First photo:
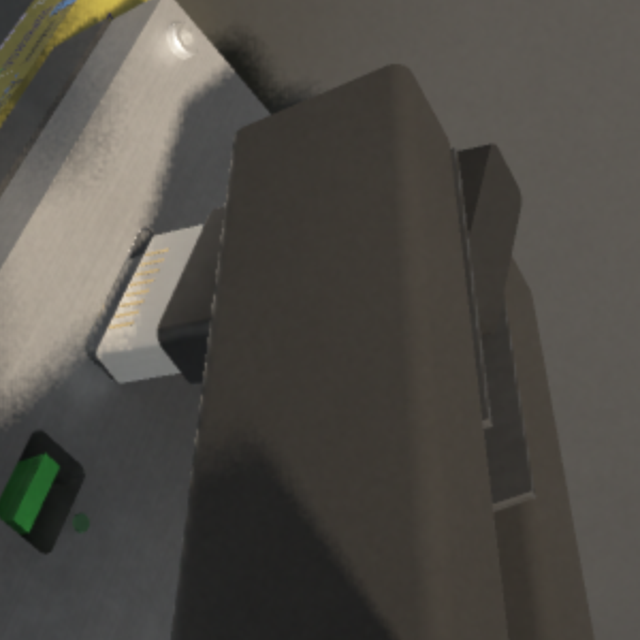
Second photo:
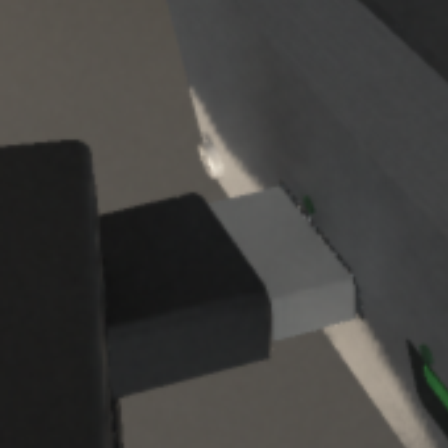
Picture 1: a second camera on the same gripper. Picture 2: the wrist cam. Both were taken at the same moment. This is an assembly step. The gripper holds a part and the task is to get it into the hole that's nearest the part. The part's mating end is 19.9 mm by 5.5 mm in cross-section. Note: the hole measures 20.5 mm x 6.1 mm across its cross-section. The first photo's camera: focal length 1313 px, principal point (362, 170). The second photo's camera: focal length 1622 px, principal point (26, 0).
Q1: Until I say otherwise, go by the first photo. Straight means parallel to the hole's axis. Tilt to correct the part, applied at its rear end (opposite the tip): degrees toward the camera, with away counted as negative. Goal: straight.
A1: 4.2°
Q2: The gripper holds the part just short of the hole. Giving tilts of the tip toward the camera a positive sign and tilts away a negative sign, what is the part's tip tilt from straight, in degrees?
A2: +4.2°
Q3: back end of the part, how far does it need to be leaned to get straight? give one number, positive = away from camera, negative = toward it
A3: -4.2°
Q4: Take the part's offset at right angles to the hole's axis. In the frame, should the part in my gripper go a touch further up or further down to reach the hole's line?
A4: up
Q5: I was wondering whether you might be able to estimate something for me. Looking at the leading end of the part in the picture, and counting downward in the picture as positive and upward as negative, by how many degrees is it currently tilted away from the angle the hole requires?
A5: -7.8°
